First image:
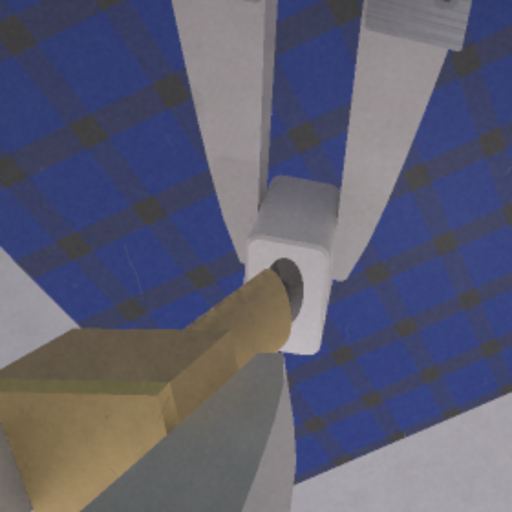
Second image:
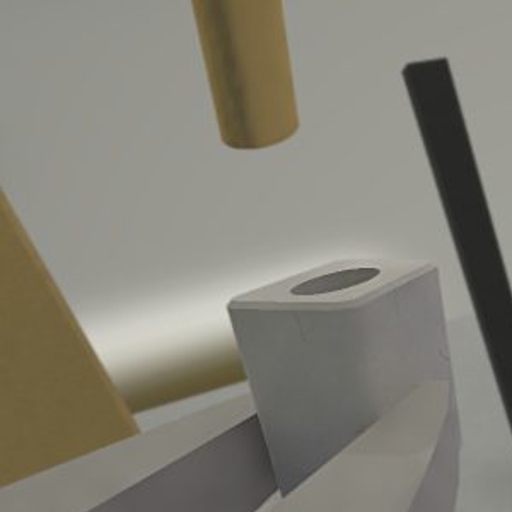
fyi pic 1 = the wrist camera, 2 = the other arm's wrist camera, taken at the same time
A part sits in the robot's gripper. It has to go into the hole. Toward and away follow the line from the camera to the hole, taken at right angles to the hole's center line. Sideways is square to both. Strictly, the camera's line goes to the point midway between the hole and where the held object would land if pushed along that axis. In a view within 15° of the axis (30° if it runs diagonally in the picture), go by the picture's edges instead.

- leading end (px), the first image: [273, 308]
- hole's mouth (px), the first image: [283, 293]
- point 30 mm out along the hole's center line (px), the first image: [256, 387]
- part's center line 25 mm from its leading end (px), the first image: [211, 365]
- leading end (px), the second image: [262, 129]
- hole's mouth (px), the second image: [338, 280]
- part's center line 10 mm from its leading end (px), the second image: [241, 14]
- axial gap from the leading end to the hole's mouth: 17.1 mm
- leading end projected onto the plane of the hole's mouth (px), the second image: [301, 294]
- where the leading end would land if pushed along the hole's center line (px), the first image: [287, 260]

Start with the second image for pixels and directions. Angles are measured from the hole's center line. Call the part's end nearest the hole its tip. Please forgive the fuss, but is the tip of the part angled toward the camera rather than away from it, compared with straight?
No

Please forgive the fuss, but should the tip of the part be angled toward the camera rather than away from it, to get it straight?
Yes

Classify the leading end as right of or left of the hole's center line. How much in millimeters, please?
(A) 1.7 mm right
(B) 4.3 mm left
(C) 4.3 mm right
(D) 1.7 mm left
B

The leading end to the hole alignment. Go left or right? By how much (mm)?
4.3 mm right

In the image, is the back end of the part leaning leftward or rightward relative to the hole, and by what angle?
Rightward, 4°

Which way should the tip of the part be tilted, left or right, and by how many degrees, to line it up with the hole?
Right, 4 degrees

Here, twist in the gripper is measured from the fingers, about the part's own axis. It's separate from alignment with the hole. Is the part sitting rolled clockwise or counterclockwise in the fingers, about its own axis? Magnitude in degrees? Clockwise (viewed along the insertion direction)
0°

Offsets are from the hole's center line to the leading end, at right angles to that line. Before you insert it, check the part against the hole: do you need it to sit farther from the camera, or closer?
Farther

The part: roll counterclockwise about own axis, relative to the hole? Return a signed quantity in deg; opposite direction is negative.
15

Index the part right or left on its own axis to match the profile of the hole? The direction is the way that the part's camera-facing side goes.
left

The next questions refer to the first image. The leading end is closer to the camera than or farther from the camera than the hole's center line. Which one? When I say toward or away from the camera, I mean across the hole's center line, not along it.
closer
